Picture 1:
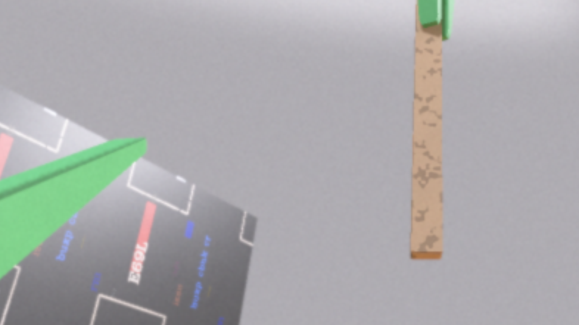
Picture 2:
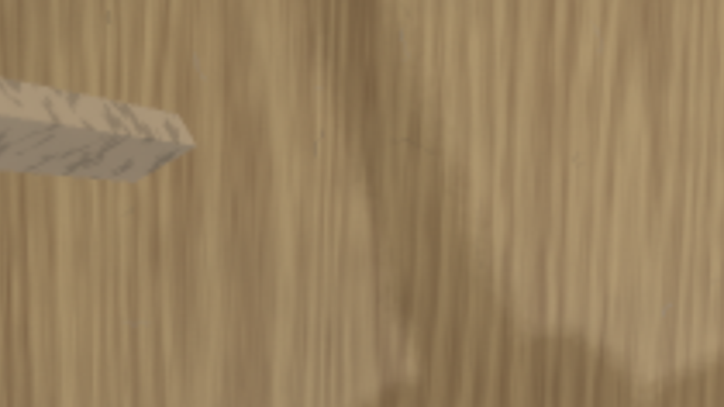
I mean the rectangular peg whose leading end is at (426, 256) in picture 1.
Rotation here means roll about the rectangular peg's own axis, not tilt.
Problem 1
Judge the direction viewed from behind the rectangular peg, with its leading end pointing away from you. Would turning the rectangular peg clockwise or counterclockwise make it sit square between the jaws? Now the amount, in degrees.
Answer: clockwise, 27°
